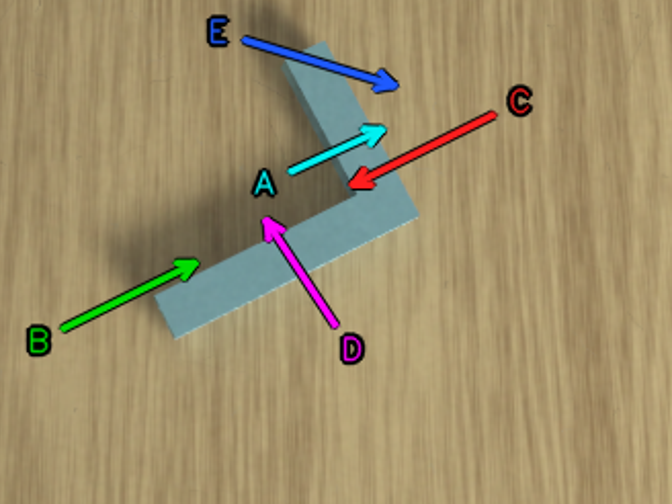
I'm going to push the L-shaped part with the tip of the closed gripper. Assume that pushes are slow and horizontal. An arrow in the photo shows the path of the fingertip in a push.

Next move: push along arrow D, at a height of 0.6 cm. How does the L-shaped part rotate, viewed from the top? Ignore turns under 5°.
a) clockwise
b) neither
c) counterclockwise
a
